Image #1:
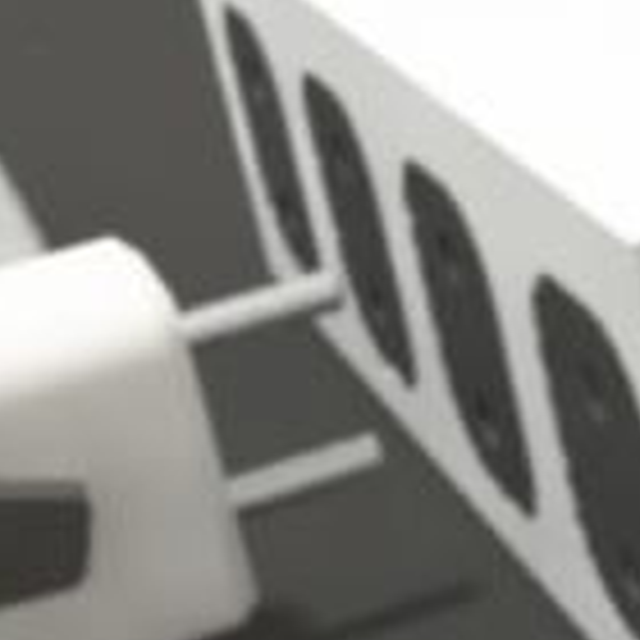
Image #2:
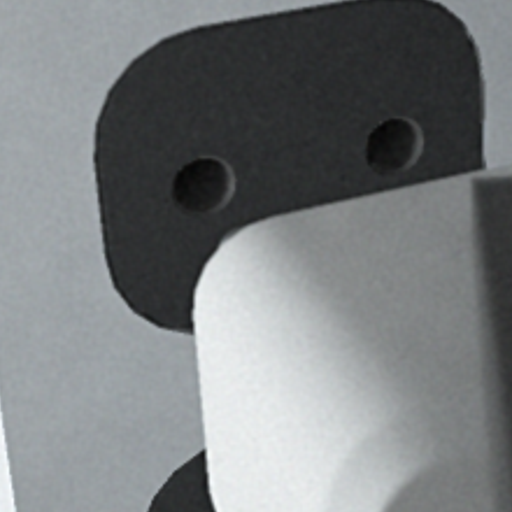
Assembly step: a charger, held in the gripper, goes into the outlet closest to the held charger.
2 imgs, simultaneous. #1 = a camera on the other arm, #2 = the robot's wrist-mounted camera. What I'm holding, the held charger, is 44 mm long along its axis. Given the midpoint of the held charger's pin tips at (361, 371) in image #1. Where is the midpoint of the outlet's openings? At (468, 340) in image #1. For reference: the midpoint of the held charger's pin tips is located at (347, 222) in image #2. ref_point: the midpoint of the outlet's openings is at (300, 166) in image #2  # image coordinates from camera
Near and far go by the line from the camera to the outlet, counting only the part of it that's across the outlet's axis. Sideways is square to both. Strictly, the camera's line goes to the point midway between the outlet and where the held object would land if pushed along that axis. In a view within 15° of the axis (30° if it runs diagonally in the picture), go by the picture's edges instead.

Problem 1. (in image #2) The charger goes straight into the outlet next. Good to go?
Yes. It's lined up and straight, so guide it straight in.
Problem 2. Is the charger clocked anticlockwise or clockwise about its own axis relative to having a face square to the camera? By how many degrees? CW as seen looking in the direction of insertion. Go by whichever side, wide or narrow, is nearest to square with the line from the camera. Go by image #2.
34° clockwise
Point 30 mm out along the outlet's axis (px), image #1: (189, 429)
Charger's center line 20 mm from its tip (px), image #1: (172, 432)
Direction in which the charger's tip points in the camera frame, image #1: [0.88, -0.30, 0.38]
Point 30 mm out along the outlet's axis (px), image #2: (445, 327)
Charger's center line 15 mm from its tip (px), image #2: (423, 308)
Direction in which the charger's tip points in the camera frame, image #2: [-0.33, -0.28, 0.90]
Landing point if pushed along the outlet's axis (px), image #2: (298, 168)
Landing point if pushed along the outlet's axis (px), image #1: (467, 337)
